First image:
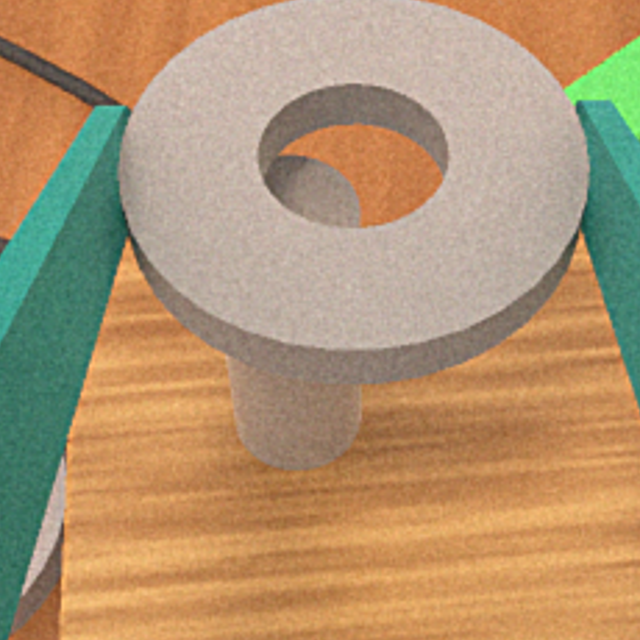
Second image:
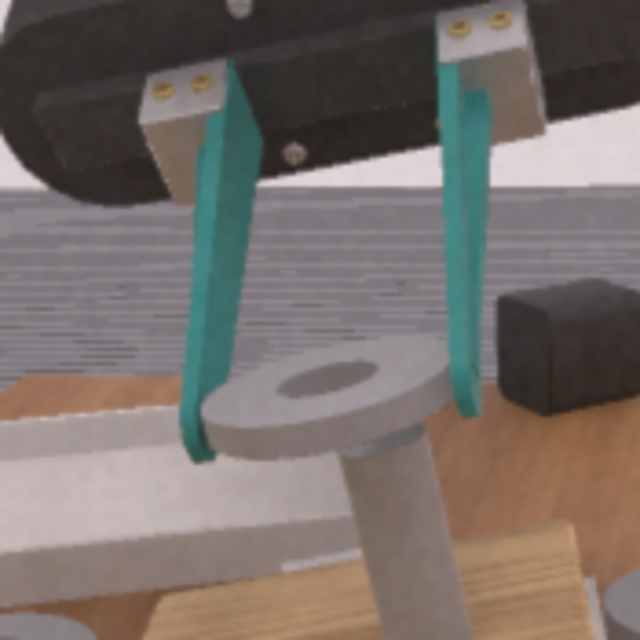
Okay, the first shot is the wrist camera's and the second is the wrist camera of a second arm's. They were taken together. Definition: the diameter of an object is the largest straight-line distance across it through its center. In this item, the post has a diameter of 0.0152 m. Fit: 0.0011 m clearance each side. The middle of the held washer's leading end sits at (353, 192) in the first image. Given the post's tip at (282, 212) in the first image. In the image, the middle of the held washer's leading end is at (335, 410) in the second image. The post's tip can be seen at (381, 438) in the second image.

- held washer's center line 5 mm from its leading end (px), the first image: (353, 157)
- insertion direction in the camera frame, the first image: [0.02, 0.62, 0.79]
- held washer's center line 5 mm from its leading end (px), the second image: (328, 382)
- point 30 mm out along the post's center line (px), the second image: (339, 263)
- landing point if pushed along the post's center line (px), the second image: (342, 441)
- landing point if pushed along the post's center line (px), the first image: (353, 228)
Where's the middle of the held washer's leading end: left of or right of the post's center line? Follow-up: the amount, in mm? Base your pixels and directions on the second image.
left, 6 mm
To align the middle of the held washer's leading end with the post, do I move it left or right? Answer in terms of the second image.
right
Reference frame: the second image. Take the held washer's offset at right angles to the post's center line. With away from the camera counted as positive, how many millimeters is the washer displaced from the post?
4 mm
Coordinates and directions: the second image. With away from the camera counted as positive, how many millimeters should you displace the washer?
-4 mm
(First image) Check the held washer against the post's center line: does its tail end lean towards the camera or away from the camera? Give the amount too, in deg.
away, 0.1°
